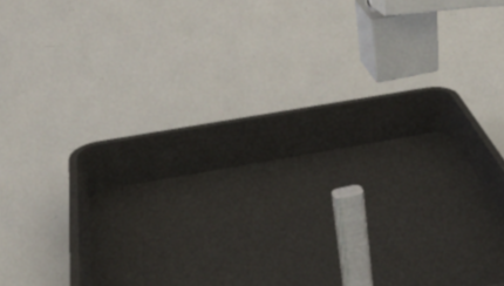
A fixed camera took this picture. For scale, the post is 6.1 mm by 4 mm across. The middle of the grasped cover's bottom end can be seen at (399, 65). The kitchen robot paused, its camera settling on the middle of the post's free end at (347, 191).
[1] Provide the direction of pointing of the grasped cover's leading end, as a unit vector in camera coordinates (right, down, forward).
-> [0.02, 0.79, 0.61]
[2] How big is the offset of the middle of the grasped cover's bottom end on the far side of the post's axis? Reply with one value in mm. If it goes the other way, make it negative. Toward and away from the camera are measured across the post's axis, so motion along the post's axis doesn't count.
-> -3.3
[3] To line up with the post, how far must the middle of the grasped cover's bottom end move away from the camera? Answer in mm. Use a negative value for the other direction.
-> 3.3
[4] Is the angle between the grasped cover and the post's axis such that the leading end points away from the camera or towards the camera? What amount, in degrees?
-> away, 2 deg
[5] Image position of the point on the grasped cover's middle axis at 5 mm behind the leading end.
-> (397, 40)
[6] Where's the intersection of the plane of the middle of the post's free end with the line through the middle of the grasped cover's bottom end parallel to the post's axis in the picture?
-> (408, 195)
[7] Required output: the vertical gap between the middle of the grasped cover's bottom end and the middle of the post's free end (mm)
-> 27.5 mm
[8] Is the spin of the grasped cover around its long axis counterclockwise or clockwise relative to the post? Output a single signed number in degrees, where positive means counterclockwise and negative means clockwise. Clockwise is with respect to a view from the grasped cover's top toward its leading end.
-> 0
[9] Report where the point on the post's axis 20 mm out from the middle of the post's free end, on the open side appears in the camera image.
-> (337, 100)
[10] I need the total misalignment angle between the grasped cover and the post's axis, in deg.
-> 2 deg
